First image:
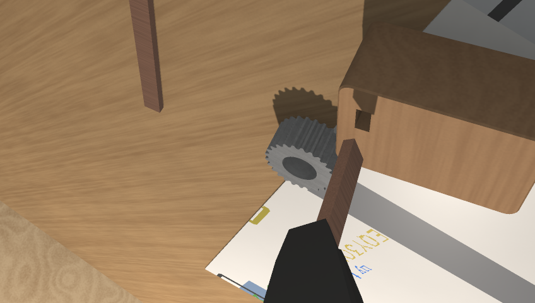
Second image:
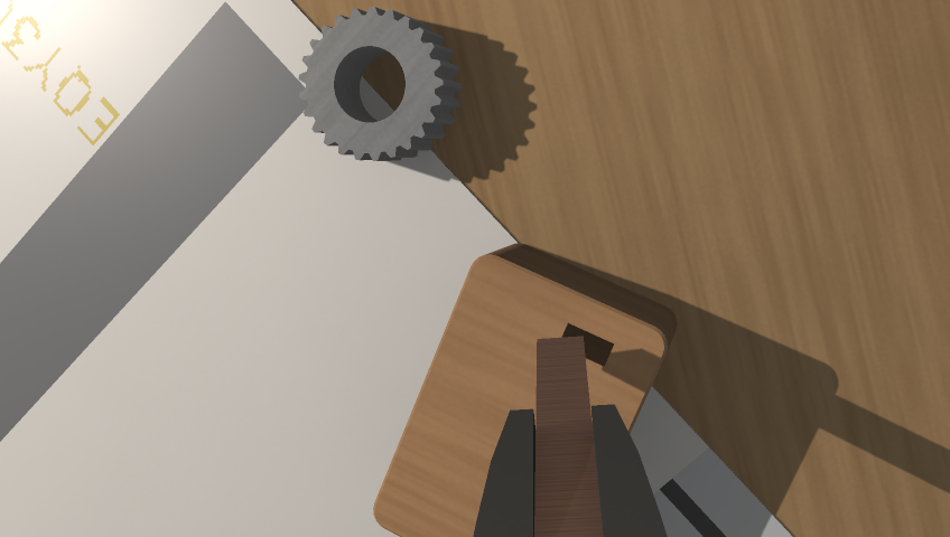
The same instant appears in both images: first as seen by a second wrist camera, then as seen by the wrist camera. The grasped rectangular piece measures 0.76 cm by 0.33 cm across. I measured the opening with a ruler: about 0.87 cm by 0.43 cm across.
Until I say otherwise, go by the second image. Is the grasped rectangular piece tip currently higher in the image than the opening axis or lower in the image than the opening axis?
Higher
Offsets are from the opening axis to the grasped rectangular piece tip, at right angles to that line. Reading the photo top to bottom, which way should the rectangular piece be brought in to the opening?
Toward the bottom
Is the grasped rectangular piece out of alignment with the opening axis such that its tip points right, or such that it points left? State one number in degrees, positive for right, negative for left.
-11
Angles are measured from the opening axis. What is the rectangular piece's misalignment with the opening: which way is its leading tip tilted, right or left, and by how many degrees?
Left, 11 degrees
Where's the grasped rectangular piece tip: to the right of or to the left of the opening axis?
Left
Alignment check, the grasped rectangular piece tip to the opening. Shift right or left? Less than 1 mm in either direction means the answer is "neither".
Right
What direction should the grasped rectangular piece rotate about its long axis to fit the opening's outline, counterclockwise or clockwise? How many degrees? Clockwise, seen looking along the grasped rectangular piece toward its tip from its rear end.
26° clockwise
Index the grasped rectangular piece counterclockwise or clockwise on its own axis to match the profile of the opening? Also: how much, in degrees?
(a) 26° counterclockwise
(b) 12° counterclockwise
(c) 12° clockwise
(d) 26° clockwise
d
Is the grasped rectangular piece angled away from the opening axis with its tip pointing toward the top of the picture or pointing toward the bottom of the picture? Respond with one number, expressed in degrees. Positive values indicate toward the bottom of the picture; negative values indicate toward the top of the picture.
-12
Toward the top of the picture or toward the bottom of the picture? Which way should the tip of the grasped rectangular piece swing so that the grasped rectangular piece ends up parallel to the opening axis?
Down
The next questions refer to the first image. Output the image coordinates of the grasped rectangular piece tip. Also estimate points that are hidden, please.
[353, 149]
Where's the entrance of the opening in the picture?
[362, 120]
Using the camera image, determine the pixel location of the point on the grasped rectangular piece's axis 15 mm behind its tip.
[341, 187]
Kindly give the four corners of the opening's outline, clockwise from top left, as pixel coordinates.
[356, 109], [371, 113], [369, 132], [354, 127]
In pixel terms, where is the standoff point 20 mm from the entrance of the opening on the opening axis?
[337, 178]
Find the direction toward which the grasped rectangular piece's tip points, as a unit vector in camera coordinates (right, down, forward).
[0.30, -0.64, 0.70]
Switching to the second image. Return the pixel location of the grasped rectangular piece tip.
[560, 346]
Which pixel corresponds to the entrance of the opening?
[586, 344]
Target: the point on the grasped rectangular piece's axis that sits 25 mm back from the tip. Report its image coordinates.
[563, 413]
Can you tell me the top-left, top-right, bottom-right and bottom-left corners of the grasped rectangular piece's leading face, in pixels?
[536, 339], [583, 336], [584, 354], [538, 357]
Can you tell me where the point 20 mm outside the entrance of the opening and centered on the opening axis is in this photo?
[566, 367]
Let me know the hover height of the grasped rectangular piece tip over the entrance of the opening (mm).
8
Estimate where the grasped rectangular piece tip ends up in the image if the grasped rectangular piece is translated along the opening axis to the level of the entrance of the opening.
[568, 338]
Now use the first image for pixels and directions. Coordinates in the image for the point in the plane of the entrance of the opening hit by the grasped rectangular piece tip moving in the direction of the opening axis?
[363, 127]
